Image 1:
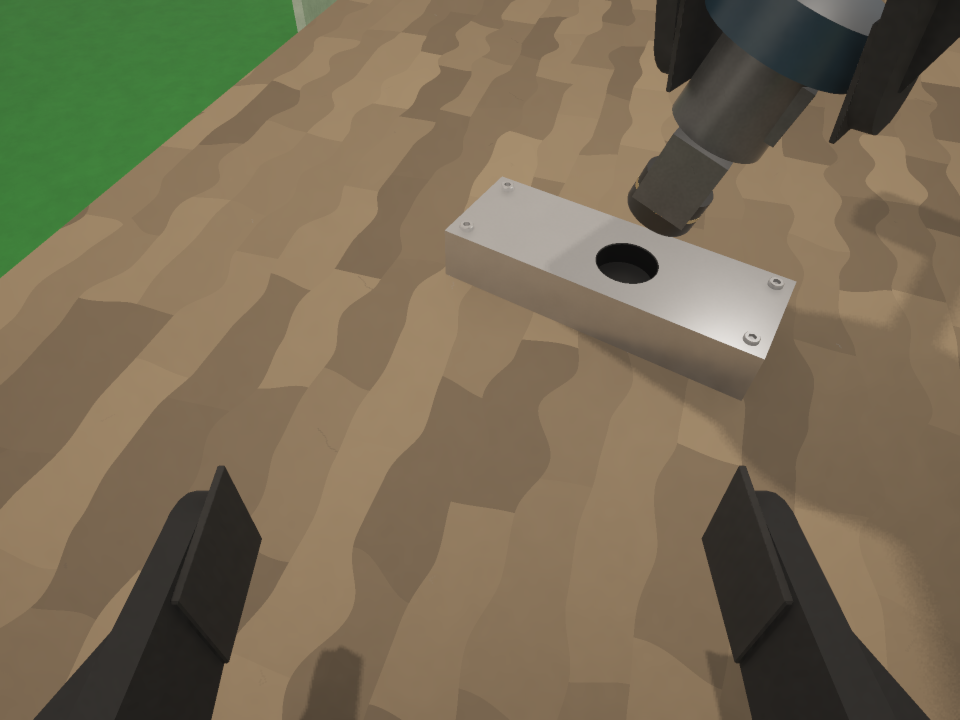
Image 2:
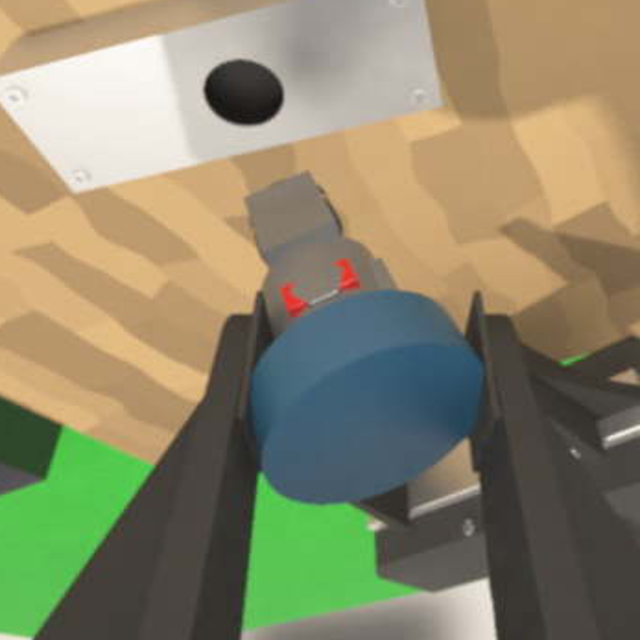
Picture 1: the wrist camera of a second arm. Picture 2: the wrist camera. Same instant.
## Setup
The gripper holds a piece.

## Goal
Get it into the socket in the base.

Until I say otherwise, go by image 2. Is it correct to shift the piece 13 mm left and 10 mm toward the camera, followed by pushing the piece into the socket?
Not yet. Swing the piece's back end 13.6 degrees left and 11.4 degrees away from the camera, pivoting on its tip. Then make that move, and slide it straight in.
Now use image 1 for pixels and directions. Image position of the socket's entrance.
(627, 262)
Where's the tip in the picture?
(657, 212)
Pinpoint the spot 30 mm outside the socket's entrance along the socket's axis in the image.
(647, 183)
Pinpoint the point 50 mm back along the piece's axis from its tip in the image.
(782, 38)
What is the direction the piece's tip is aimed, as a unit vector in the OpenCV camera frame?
[-0.32, 0.56, 0.77]
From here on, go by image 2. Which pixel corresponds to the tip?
(289, 211)
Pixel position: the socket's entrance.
(244, 94)
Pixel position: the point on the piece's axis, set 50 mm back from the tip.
(357, 373)
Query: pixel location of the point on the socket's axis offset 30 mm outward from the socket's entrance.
(233, 169)
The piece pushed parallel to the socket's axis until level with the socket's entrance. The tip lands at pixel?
(292, 130)
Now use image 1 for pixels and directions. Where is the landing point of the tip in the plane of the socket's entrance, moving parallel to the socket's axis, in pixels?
(633, 297)
